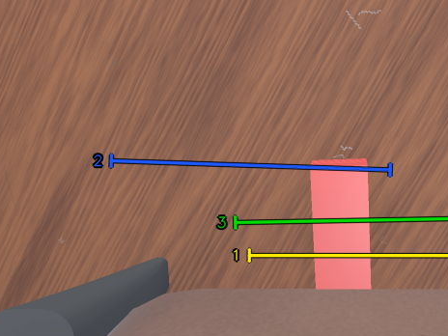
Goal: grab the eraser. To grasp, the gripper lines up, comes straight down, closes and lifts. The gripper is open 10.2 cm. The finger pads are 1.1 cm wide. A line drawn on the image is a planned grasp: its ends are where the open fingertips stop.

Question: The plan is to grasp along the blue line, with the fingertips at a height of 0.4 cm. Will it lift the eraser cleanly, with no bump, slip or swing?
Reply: No
